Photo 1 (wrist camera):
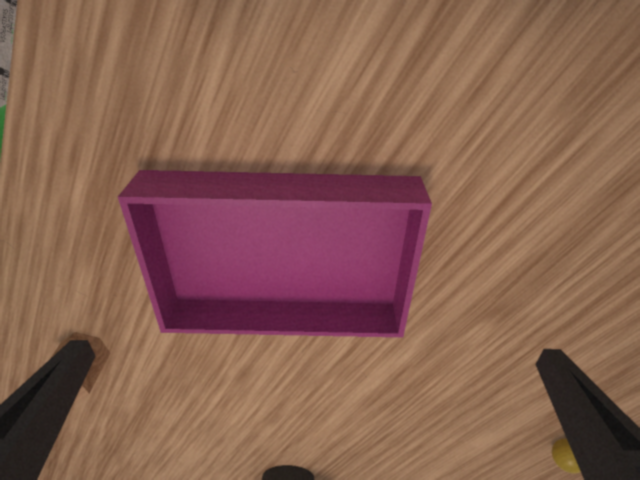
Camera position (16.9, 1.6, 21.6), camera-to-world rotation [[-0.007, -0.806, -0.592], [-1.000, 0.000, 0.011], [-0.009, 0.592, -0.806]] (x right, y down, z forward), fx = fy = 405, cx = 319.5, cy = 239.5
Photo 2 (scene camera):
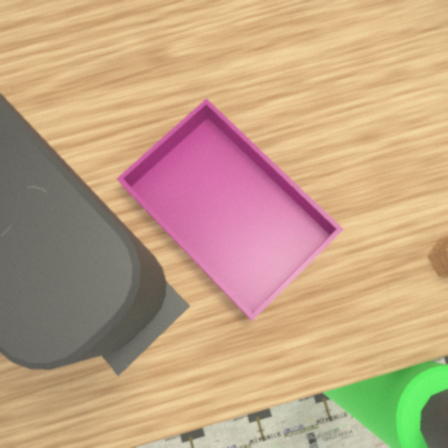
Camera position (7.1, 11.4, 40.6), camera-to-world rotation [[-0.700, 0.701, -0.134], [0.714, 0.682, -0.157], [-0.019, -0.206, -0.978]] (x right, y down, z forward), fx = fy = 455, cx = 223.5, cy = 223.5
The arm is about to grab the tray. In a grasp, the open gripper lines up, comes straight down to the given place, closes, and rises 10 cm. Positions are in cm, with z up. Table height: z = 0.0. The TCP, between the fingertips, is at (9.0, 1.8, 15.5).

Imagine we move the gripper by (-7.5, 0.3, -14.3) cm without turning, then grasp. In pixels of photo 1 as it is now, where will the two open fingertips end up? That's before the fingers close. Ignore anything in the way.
(233, 242) and (400, 245)

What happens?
A finger hits the tray on the way in.

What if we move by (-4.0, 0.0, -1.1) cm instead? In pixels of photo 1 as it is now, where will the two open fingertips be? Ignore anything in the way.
(151, 403) and (484, 409)

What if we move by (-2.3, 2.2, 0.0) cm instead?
(37, 402) and (429, 409)

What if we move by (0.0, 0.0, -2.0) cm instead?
(125, 288) and (508, 296)

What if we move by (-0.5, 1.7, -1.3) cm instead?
(57, 320) and (449, 327)

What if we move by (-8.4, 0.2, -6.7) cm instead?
(207, 348) and (423, 352)

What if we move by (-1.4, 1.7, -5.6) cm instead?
(130, 250) and (416, 255)
